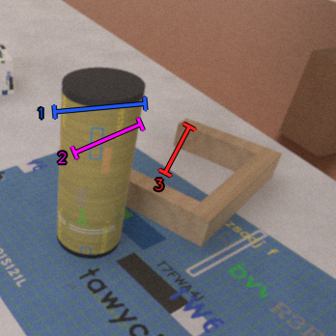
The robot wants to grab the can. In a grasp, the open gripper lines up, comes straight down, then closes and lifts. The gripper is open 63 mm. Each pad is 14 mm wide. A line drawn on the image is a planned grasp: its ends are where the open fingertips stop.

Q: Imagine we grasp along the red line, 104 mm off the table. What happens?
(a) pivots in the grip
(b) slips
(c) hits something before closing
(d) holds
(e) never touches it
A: e
